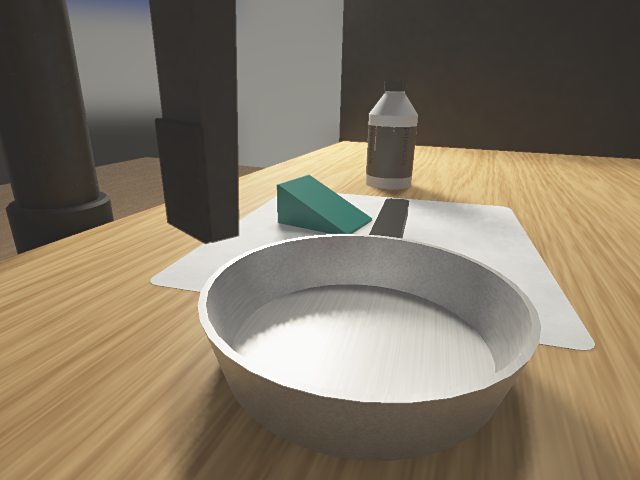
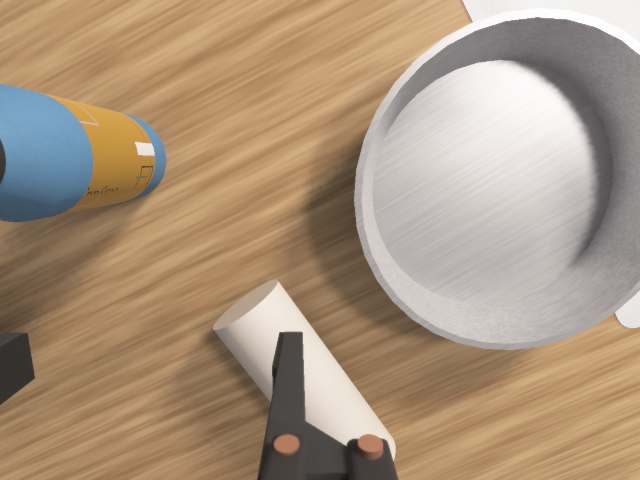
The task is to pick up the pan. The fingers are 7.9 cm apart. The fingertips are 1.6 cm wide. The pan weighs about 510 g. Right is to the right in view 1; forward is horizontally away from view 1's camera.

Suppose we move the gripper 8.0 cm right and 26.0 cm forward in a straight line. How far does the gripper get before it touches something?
All the way
